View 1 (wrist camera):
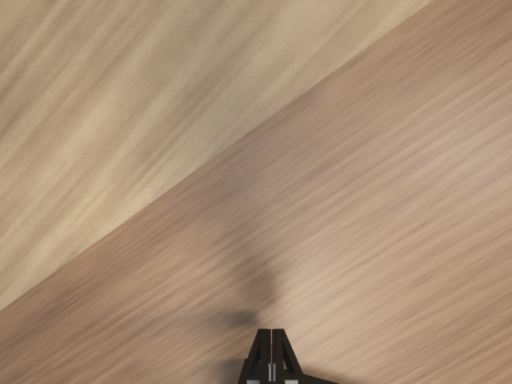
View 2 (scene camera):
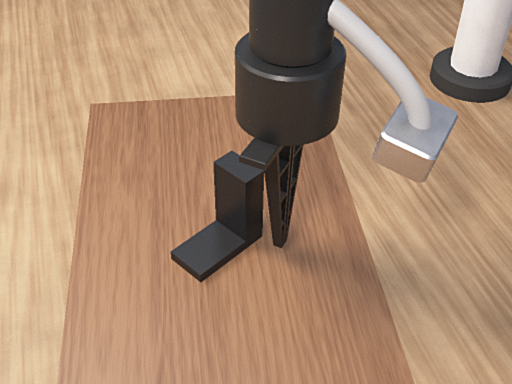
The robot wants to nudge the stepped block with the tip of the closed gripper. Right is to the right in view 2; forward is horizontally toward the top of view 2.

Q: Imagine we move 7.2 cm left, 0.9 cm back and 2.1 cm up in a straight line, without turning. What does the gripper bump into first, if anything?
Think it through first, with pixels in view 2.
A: Path of the gripper's tip: (280, 242) to (189, 231)
Height above the table: 1.6 cm to 3.7 cm
After 2.7 cm, a finger hits the stepped block at (252, 177).
Answer: The stepped block
